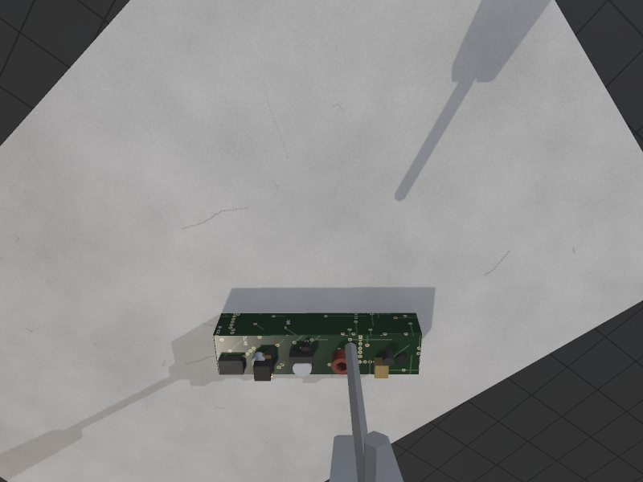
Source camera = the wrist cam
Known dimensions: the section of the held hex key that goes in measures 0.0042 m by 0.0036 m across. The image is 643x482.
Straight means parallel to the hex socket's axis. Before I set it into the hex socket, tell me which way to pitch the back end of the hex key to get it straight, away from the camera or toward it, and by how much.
Away from the camera by 6°

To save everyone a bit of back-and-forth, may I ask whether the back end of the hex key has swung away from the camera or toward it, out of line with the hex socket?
Toward

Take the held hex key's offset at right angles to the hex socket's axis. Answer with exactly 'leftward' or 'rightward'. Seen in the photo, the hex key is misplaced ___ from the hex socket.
rightward

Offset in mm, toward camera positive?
26 mm

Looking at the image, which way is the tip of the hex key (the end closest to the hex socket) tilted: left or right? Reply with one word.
left

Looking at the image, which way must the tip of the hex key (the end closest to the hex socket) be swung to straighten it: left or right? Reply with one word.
right

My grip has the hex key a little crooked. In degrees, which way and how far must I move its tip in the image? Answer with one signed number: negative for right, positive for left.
-2°
